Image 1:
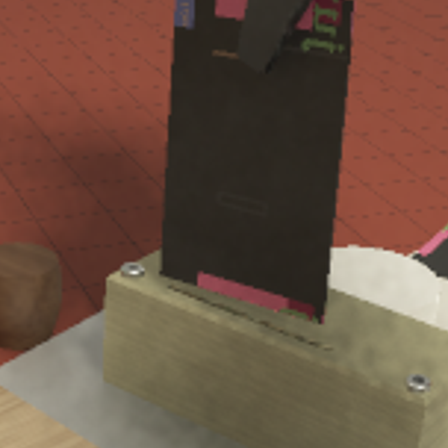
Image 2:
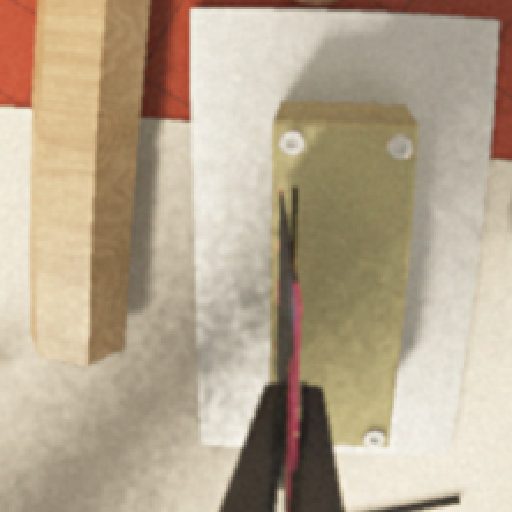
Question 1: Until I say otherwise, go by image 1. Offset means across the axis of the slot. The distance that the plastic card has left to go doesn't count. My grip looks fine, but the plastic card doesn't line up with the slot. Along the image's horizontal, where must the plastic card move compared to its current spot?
To the right of it.

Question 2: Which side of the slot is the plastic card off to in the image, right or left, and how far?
Left, 3 mm

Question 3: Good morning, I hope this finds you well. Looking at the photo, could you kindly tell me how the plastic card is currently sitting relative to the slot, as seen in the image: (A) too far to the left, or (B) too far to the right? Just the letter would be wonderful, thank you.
A

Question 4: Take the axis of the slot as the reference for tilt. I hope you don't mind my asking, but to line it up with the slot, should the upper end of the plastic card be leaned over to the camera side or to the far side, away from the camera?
Camera side

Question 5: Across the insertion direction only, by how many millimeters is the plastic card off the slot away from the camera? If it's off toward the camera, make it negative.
-3 mm

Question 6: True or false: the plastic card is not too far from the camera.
True

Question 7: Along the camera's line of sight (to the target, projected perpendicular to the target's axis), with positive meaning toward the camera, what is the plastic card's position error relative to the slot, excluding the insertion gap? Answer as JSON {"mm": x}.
{"mm": 3}
